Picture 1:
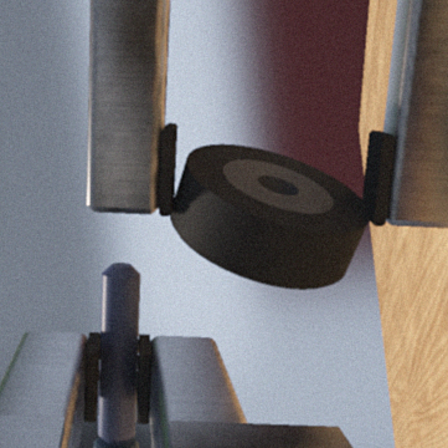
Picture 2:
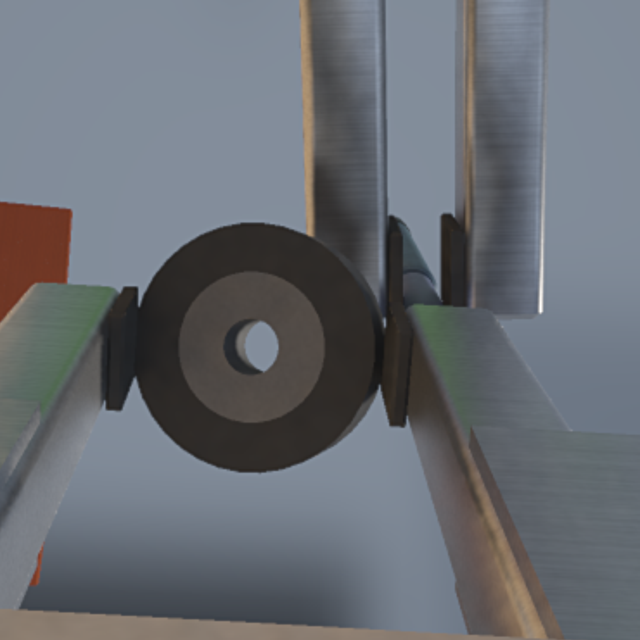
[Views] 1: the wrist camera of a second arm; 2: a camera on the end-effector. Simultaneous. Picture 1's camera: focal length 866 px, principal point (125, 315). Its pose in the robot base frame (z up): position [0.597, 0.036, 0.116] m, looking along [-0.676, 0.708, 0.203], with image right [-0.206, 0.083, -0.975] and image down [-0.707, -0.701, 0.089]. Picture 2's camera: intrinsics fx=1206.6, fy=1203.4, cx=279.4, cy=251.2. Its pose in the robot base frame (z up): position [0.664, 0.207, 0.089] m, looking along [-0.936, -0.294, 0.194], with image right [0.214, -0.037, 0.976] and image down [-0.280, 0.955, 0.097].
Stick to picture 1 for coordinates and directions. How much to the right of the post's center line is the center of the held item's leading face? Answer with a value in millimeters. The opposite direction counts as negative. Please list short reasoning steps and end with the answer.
Leading end at (257, 241), post at (121, 264)
Gap along the axis ≈ 6.1 mm
Pushed straight on, it lands at (254, 272)
Its miss has a component of 133.6 px right
Scale that way ≈ 5.09 px/mm
Offset = 133.6 / 5.09 = 26.2 mm
Final answer: 26.2
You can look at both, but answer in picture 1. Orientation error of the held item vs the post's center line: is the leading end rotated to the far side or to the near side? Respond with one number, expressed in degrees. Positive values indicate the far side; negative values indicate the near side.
15
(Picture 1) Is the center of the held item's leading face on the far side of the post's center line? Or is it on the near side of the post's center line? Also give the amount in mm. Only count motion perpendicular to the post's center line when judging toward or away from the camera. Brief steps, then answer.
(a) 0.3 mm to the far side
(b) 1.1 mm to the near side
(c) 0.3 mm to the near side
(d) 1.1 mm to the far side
Picture 1: leading end at (257, 241), post at (121, 264)
Picture 2: leading end at (270, 345), post at (437, 348)
Let g be the gap along the axis, d the offset away from picture 1's camera, and s the offset to the right in picture 1
s ≈ 26.3 mm
In picture 1 it looks 5.3 mm out along the axis: 0.98 g + 0.21 d - 0.02 s = 5.3
In picture 2 it looks -10.3 mm out along the axis: 0.31 g + 0.85 d - 0.43 s = -10.3
Solving: g = 6.2 mm, d = -1.1 mm
Final answer: b
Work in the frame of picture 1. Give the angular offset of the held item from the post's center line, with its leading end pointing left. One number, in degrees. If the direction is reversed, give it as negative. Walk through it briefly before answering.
Leading end at (257, 241)
10 mm back along its center line: (274, 195)
If it were straight, that would be at (260, 189)
The difference has a component of 12.7 px right
At about 5.33 px/mm, that's 12.7 / 5.33 = 2.4 mm
Its rear end leans asin(2.4 / 10) = 14° that way, so its leading end points left
Final answer: 14
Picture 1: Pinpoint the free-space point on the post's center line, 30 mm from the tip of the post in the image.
(126, 109)
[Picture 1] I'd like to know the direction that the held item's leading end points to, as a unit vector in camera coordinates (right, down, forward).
[-0.25, 0.82, 0.52]
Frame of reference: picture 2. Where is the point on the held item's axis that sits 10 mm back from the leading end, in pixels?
(254, 346)
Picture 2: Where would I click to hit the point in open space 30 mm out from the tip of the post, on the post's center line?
(466, 412)
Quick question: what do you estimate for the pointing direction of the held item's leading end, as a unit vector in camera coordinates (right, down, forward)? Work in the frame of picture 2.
[0.23, 0.07, 0.97]
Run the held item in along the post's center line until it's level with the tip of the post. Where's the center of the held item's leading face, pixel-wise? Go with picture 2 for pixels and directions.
(270, 334)
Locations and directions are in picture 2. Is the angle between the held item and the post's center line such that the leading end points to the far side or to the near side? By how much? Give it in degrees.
far side, 18°
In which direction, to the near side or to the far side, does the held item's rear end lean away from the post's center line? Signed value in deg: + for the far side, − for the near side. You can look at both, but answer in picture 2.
-18
